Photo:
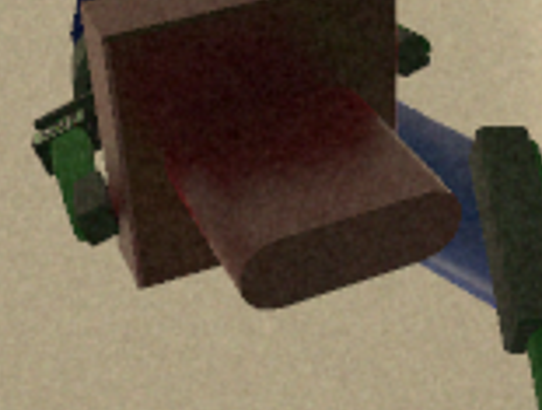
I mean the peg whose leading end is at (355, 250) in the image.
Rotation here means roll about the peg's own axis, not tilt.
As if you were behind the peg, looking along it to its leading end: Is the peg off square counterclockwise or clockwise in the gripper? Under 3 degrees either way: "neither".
counterclockwise
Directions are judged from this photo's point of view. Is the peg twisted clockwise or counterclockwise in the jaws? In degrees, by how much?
18 degrees clockwise
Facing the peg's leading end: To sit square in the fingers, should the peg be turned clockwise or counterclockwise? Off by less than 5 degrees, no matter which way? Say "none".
counterclockwise
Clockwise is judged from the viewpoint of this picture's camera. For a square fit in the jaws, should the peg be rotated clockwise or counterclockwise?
counterclockwise
